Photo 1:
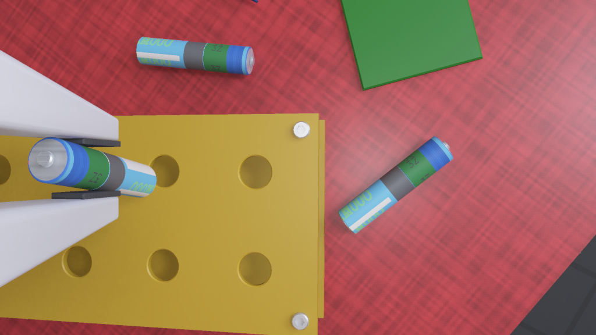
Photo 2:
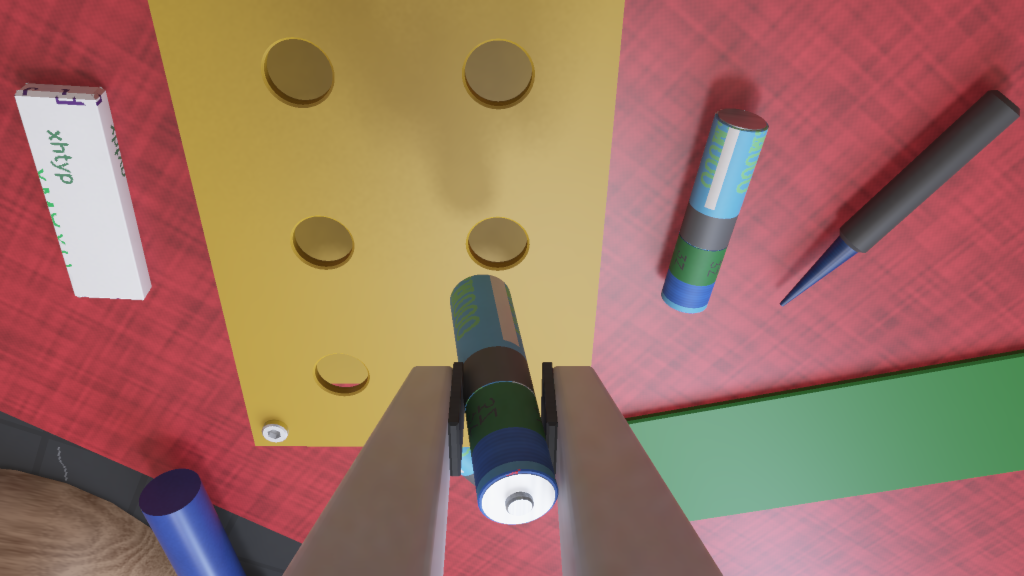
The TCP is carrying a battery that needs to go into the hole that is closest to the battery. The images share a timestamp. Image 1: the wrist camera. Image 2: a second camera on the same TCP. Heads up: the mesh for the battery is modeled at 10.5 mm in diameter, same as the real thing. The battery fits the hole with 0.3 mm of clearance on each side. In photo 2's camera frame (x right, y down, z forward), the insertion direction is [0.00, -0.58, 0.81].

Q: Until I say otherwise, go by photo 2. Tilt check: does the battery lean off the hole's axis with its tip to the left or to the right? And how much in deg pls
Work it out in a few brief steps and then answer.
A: Tip at (480, 298)
30 mm back along its center line: (503, 422)
If it were straight, that would be at (475, 423)
The difference has a component of 28.4 px to the right
At about 7.08 px/mm, that's 28.4 / 7.08 = 4.0 mm
Its rear end leans asin(4.0 / 30) = 8° that way, so its tip points to the left
Final answer: left, 8°
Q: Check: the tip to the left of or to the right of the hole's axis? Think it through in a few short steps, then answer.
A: Tip at (480, 298), hole at (497, 244)
Gap along the axis ≈ 16.6 mm
Pushed straight in, it lands at (482, 246)
Its miss has a component of 15.5 px to the left
Scale that way ≈ 5.33 px/mm
Offset = 15.5 / 5.33 = 2.9 mm
Final answer: left
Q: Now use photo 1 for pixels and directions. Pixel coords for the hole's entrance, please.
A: (163, 171)
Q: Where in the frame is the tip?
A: (141, 181)
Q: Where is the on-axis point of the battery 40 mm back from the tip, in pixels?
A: (59, 162)
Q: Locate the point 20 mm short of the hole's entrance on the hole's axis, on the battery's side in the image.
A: (134, 171)
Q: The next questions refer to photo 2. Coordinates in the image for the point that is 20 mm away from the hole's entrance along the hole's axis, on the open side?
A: (497, 308)
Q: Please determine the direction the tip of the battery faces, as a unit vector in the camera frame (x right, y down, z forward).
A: [-0.13, -0.58, 0.81]
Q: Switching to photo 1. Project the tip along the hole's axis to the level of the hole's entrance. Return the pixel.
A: (164, 179)
